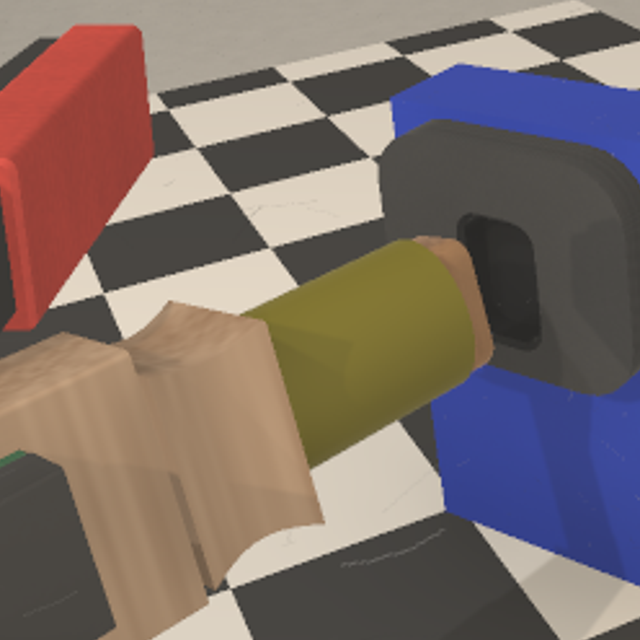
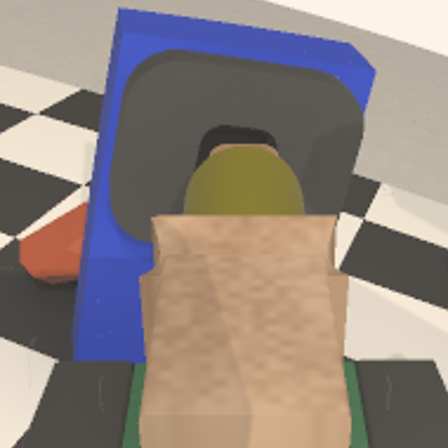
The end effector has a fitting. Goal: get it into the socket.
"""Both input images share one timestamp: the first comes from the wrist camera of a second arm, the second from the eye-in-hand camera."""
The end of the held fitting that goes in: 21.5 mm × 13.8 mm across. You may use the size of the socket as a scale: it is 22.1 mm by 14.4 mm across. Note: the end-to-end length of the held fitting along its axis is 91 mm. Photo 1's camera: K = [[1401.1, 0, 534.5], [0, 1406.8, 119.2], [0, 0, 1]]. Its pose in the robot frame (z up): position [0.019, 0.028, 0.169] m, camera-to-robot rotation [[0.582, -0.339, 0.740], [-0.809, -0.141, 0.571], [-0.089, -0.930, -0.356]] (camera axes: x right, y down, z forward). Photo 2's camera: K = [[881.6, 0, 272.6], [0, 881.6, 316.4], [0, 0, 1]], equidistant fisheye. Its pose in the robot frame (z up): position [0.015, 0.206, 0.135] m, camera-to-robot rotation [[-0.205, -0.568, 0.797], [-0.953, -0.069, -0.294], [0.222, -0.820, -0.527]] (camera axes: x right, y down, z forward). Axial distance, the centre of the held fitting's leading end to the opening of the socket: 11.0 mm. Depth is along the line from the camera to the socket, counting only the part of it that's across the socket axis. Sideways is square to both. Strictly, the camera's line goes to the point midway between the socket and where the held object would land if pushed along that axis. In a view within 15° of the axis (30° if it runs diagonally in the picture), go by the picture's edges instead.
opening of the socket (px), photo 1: (499, 282)
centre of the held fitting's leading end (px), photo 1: (456, 297)
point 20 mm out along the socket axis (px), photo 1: (422, 336)
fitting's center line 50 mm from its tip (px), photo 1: (185, 438)
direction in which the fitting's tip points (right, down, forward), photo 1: [0.72, -0.31, 0.62]
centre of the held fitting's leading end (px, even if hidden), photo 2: (244, 192)
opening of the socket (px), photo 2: (231, 179)
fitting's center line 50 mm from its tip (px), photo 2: (244, 335)
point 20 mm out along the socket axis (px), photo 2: (249, 225)
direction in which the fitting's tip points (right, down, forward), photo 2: [-0.03, -0.55, 0.83]
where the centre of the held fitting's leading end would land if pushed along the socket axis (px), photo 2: (234, 168)
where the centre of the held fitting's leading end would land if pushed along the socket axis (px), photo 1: (498, 268)

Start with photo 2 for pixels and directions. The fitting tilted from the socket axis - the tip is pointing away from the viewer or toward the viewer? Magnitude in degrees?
away, 5°

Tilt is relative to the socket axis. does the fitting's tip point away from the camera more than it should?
yes

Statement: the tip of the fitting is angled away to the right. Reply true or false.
true

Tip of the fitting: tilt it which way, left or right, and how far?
9° to the left

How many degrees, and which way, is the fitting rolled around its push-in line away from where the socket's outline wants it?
12° counterclockwise.

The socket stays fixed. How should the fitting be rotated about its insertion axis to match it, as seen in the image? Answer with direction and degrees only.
clockwise 12 degrees

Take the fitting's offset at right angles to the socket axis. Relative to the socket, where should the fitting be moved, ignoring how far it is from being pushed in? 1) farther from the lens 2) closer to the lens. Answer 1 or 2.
1

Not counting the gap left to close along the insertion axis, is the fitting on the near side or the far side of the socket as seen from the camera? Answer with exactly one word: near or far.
near
